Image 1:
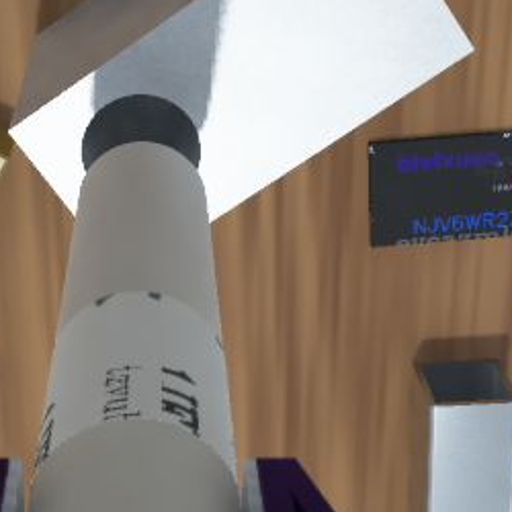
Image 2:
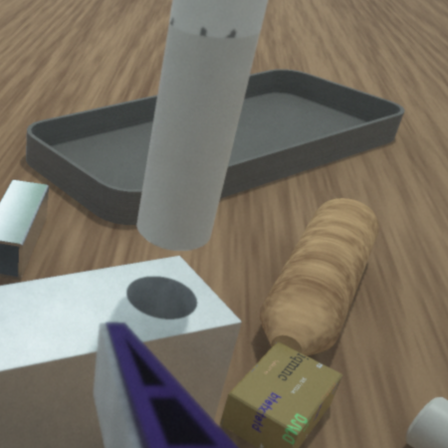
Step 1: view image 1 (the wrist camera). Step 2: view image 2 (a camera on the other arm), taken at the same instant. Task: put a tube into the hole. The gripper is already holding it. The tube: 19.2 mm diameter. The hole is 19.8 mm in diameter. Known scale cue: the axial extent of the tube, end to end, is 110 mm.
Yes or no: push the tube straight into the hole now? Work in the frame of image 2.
Yes. It's lined up and straight, so push it straight in.
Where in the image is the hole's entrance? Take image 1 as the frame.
[141, 152]
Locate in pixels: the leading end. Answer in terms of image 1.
[142, 200]
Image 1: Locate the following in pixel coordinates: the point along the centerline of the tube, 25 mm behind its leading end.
[140, 265]
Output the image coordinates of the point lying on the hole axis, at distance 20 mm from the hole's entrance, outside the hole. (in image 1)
[141, 196]
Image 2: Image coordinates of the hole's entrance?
[161, 296]
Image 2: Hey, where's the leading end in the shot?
[172, 232]
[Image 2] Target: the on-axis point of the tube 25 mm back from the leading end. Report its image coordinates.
[189, 148]
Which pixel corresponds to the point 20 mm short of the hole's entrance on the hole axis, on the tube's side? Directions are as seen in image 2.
[172, 237]
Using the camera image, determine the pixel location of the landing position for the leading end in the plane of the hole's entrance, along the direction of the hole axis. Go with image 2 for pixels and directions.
[160, 296]
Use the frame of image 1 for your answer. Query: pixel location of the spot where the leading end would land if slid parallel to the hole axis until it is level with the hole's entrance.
[142, 152]
